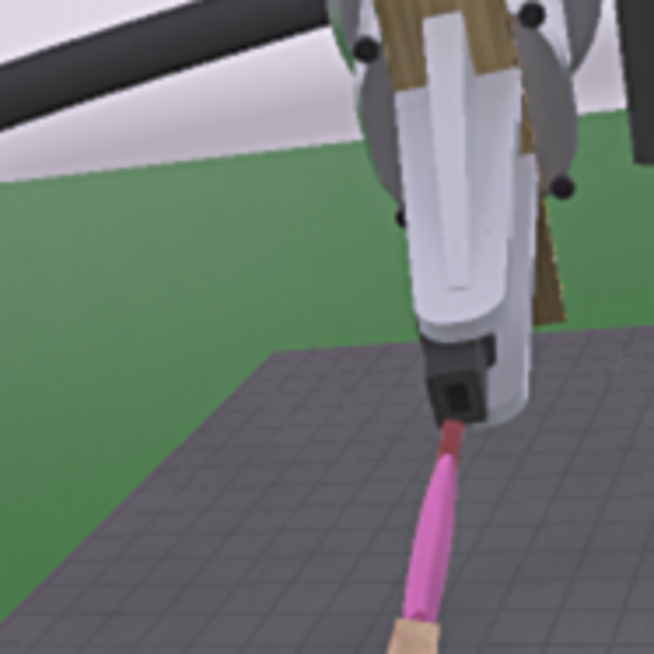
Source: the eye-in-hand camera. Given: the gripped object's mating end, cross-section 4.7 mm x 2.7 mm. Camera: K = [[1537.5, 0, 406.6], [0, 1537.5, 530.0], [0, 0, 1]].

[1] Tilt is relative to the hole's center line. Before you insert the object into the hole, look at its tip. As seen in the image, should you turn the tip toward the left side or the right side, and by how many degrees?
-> The left side, 5 degrees

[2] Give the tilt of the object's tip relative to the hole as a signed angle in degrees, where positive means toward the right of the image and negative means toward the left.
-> +5°

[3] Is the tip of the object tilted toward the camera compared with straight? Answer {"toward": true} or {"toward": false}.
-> {"toward": false}

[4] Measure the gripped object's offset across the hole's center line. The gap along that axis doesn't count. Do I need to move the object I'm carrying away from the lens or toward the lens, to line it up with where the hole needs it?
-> I need to move it away from the lens.

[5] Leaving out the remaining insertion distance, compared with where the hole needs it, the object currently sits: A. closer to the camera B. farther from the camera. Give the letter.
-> A

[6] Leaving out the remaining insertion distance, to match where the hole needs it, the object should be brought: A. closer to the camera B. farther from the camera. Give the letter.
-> B
